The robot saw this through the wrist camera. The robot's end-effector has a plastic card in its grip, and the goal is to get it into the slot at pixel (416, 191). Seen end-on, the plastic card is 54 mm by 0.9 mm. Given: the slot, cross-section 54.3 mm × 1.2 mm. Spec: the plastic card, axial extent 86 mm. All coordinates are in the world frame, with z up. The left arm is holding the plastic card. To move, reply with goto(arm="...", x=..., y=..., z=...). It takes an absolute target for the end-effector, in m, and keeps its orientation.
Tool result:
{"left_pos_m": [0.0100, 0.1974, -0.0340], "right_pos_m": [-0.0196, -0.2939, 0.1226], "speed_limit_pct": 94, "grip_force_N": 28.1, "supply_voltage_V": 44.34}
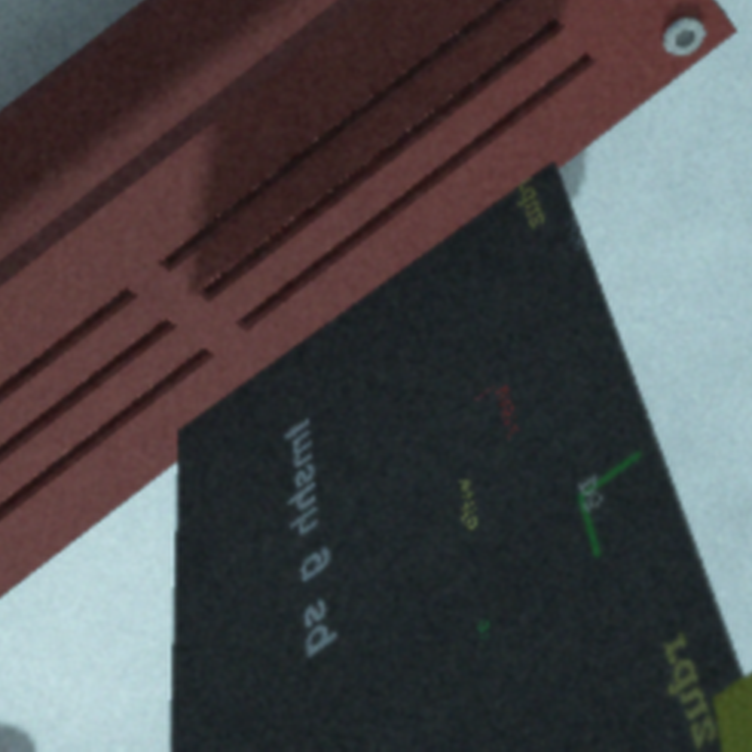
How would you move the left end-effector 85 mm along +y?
goto(arm="left", x=0.0100, y=0.2824, z=-0.0340)
